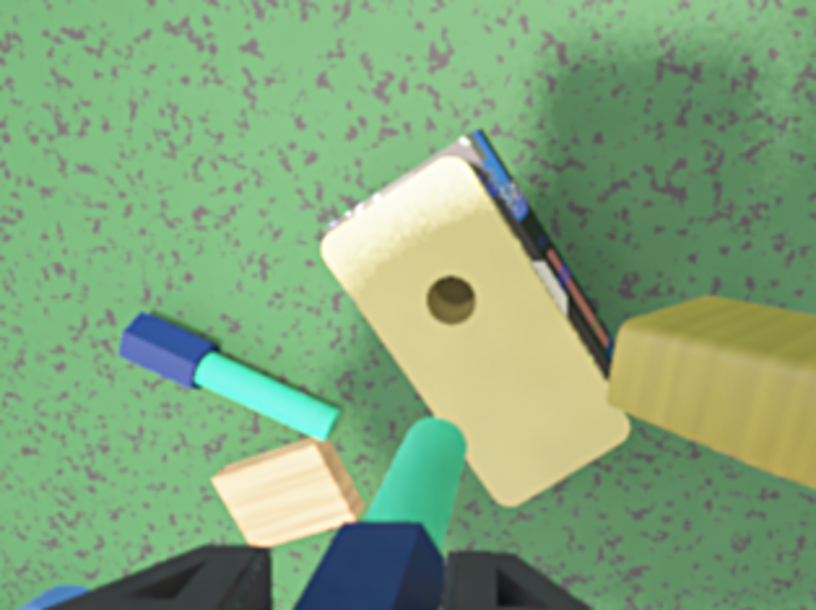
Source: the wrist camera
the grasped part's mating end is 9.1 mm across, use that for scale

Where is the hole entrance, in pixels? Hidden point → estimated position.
(451, 300)
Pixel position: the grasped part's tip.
(436, 447)
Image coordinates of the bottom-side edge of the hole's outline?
(451, 325)
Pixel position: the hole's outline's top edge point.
(450, 275)
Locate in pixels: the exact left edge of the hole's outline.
(425, 300)
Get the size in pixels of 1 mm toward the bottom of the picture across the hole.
5.2
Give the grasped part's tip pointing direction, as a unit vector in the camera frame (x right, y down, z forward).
[0.02, -0.25, 0.97]
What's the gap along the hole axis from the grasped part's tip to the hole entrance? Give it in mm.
Hard to tell when looking along the axis: roughly 27 to 43 mm. A side view would help.
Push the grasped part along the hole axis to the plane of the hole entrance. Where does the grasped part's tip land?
(450, 373)
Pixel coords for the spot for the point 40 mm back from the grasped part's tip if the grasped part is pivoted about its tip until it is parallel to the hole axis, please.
(407, 595)
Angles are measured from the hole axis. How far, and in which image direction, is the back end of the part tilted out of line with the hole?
4° to the left
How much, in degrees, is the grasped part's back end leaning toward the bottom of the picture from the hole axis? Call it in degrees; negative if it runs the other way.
0
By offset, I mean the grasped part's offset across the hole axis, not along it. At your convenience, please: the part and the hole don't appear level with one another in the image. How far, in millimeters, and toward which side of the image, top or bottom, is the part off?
Toward the bottom, 14.4 mm
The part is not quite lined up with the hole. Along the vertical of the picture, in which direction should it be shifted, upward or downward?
Upward
